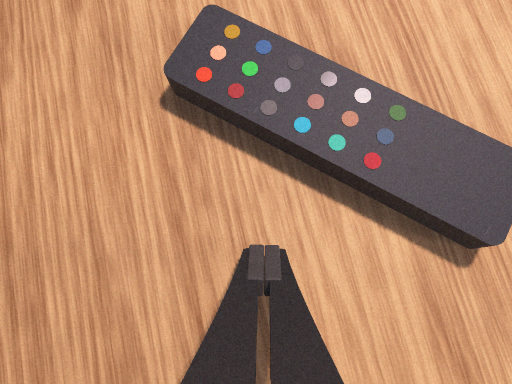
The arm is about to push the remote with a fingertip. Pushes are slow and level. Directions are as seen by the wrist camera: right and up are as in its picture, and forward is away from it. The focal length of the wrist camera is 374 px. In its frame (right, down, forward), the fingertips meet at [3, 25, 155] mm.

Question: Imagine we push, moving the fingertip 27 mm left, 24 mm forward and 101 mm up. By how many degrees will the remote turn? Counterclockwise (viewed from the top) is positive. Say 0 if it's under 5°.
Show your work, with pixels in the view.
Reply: The push goes from [264, 252] to [205, 34].
In the view, it goes mostly up.
The center of mass is at [337, 122].
The push's line passes left of the center of mass.
Pushing up, left of the center of mass, turns it clockwise.
Answer: -20

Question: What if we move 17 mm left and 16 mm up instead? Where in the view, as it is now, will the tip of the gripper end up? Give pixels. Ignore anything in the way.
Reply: [224, 214]
